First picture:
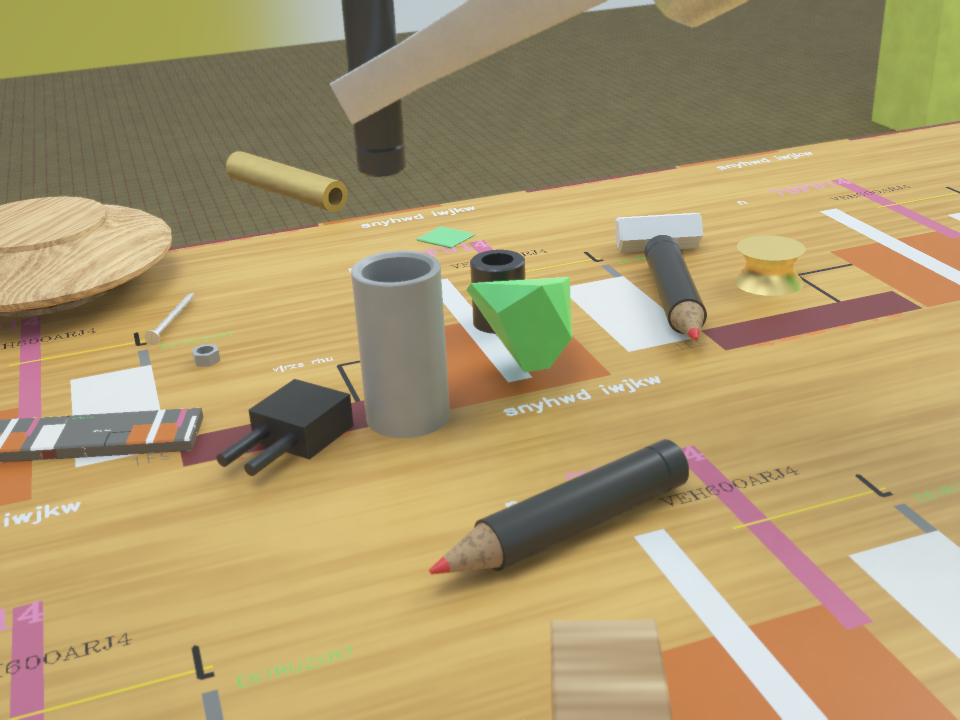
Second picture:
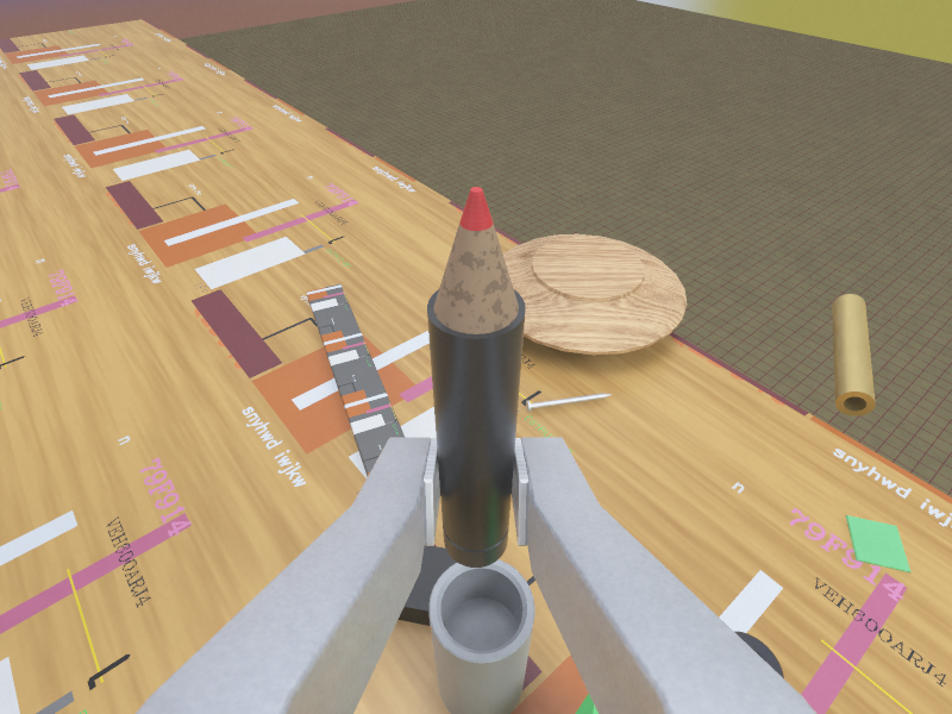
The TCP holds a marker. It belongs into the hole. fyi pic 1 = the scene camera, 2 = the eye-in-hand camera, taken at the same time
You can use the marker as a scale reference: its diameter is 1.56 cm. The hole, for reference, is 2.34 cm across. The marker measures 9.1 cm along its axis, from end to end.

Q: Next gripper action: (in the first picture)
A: It's lined up and straight, so guide it straight in.
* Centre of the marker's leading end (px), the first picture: (382,170)
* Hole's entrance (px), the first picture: (395,267)
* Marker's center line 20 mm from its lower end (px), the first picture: (376,108)
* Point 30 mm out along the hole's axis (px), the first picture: (388,181)
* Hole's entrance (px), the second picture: (481,605)
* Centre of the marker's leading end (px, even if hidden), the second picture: (475,539)
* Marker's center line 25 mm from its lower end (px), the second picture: (476,478)
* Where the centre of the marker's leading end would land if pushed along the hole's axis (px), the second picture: (475,601)
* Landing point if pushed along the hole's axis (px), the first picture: (390,268)

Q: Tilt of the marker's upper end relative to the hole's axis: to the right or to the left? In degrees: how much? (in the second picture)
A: 0°

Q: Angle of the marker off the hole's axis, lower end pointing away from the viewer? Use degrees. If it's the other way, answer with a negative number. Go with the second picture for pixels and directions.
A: 0

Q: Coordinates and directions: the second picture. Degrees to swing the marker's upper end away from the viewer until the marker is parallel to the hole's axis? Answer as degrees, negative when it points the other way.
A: 0
